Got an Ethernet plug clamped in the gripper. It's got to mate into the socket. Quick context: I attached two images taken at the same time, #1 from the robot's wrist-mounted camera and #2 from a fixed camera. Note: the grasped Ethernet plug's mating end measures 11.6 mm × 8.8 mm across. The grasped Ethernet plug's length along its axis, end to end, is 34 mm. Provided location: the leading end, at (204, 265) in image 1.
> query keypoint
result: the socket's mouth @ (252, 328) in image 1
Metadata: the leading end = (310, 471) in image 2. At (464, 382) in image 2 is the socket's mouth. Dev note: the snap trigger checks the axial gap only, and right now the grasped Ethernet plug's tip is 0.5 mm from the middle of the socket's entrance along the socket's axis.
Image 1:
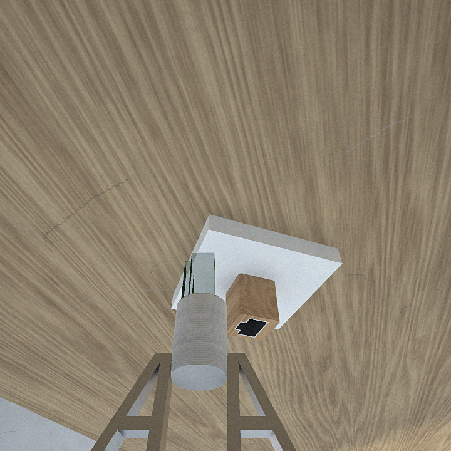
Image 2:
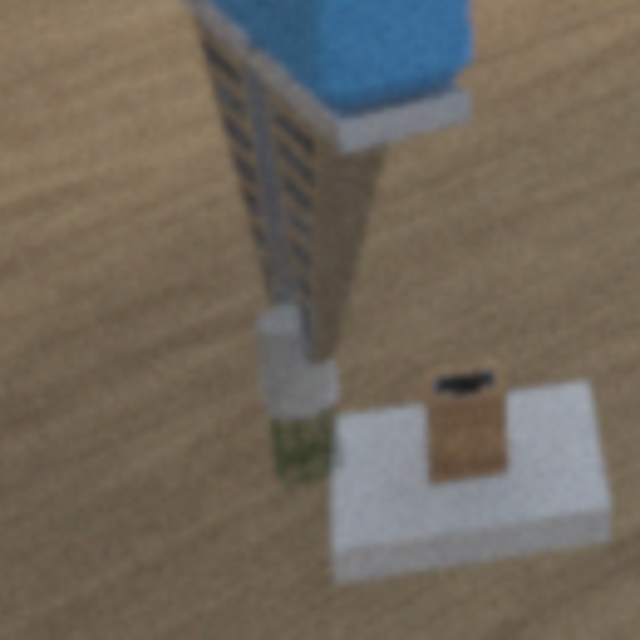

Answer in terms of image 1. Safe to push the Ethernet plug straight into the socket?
Not yet. Swing the Ethernet plug's tail end 3° away from the camera, pivoting on its leading end. Twist it 20° clockwise, as seen from its tail end. Move the Ethernet plug 16.1 mm right and 39.4 mm away from the camera. Then slide it straight in.
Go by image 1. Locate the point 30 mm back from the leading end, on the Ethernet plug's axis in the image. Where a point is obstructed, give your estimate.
(199, 361)
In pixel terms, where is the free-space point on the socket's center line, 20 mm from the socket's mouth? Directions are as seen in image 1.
(255, 381)
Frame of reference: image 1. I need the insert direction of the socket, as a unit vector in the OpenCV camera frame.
[0.00, -0.70, 0.71]
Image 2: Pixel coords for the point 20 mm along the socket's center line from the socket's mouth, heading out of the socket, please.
(460, 295)
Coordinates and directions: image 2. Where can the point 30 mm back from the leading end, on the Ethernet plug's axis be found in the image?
(293, 335)
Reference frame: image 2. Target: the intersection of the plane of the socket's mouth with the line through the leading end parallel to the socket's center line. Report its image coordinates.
(310, 473)
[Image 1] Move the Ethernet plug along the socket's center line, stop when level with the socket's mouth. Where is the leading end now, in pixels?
(204, 264)
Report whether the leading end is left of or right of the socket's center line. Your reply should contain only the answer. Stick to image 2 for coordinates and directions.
left
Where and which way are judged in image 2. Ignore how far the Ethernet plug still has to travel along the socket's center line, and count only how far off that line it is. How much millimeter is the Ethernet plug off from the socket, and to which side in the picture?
31.4 mm to the left
